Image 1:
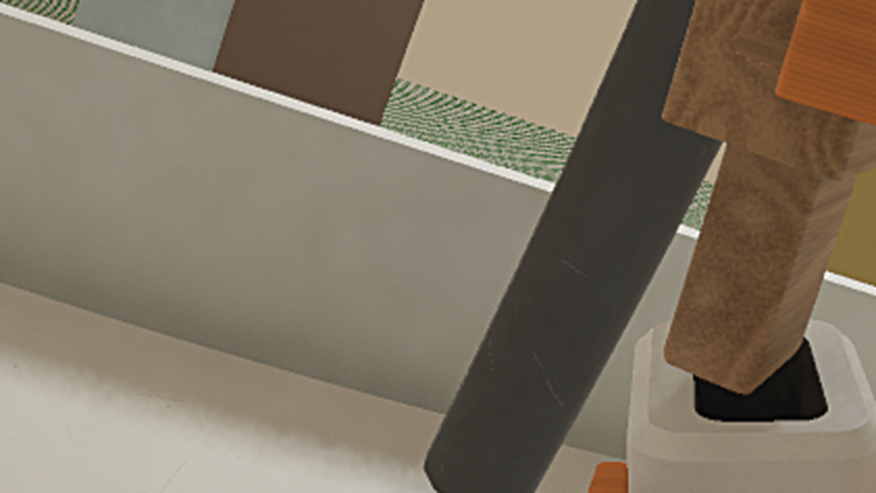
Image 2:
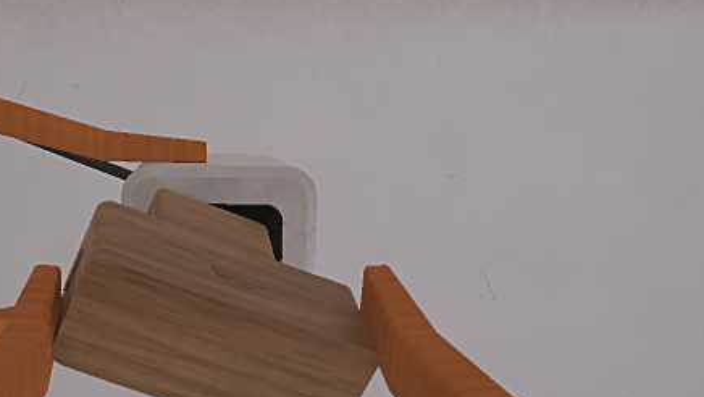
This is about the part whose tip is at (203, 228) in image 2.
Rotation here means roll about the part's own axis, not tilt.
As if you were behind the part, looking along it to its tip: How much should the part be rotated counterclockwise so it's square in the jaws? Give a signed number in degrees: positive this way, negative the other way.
22
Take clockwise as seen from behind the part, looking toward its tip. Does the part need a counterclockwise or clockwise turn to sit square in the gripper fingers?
counterclockwise
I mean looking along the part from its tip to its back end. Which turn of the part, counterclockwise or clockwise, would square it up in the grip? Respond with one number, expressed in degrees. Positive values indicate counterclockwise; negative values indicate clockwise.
-22
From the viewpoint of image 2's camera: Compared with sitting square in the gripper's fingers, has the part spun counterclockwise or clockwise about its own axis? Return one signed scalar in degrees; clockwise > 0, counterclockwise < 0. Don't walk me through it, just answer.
22
